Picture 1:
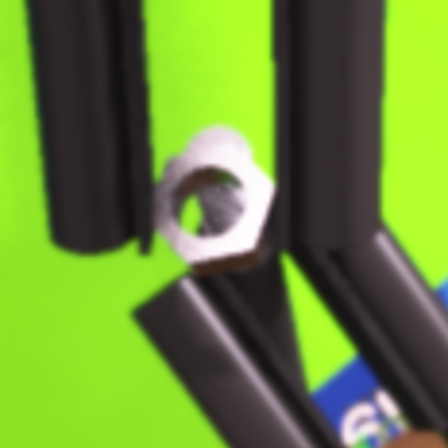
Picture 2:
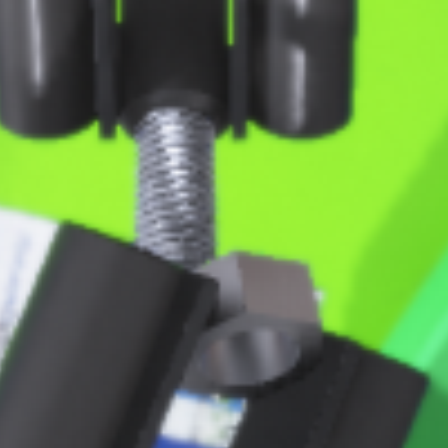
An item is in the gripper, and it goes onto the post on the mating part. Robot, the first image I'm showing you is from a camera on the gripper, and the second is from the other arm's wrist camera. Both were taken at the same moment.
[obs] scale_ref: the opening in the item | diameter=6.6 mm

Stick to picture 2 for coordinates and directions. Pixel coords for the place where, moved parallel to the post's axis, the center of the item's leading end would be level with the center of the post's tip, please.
(237, 277)
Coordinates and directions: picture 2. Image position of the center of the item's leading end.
(237, 294)
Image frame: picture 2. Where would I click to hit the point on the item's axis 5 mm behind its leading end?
(249, 357)
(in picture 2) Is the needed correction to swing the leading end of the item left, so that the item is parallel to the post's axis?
no
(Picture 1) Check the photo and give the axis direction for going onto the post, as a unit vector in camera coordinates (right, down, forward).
[0.11, 0.37, 0.92]
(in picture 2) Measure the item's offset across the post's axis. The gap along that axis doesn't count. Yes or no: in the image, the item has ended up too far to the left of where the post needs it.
No
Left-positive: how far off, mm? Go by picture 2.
-4.1 mm
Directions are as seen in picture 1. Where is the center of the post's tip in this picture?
(216, 153)
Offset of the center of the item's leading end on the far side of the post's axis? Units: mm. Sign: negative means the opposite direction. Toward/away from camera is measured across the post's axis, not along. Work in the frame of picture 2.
-6.1
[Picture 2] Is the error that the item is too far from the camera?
No
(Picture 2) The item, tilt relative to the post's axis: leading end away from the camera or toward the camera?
away
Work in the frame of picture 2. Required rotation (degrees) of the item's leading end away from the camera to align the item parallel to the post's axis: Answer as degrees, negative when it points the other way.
-6.0
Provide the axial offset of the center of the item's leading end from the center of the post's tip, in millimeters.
1.2 mm
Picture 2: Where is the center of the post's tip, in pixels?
(177, 321)
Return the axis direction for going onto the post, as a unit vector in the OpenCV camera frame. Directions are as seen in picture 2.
[-0.02, -0.87, 0.49]
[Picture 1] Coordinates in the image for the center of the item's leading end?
(218, 219)
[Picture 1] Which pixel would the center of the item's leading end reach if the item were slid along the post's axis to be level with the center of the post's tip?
(220, 226)
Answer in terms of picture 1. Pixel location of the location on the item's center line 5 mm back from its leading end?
(209, 202)
